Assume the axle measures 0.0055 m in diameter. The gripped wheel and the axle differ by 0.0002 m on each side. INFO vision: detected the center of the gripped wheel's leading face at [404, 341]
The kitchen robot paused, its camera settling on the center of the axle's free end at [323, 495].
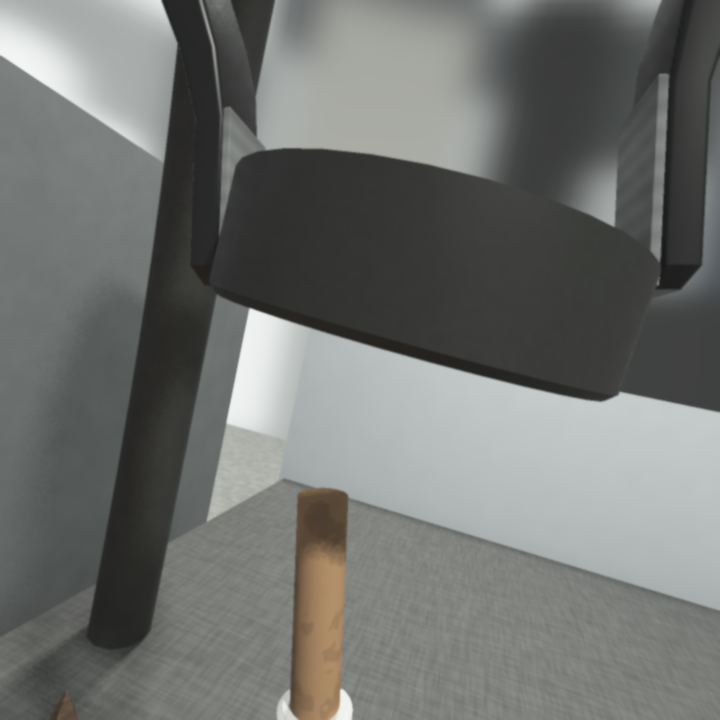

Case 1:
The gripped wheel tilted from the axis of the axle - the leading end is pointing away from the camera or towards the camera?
Away
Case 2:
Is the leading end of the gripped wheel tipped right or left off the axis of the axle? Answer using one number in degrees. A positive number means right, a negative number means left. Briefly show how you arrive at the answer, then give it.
Leading end at [404, 341]
10 mm back along its center line: [430, 248]
If it were straight, that would be at [408, 246]
The difference has a component of 21.4 px right
At about 9.55 px/mm, that's 21.4 / 9.55 = 2.2 mm
Its tail end leans asin(2.2 / 10) = 13° that way, so its leading end points left
Answer: -13
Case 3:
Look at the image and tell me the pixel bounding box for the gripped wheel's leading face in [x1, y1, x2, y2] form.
[209, 290, 614, 404]
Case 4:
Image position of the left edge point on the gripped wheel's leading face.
[219, 291]
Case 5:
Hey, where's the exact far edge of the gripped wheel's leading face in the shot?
[396, 332]
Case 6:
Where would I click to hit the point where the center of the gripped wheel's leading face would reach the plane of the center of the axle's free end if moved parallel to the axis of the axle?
[397, 499]
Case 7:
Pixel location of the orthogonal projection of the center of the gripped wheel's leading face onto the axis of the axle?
[329, 338]
